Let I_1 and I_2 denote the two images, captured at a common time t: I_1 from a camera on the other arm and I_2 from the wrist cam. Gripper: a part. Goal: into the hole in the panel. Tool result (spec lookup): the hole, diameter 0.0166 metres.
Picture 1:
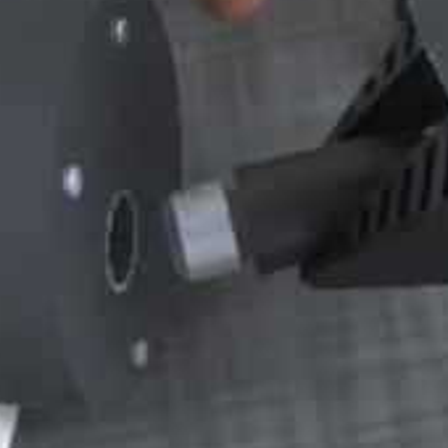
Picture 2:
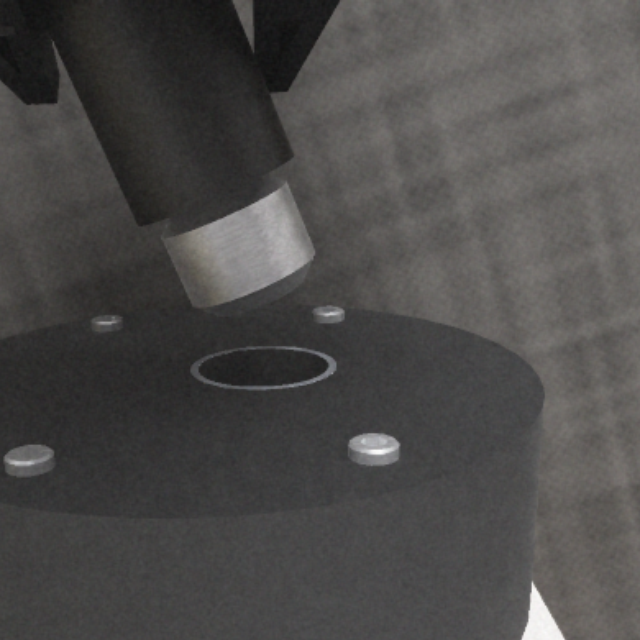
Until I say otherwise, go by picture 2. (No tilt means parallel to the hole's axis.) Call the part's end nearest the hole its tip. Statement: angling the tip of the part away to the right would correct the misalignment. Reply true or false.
false
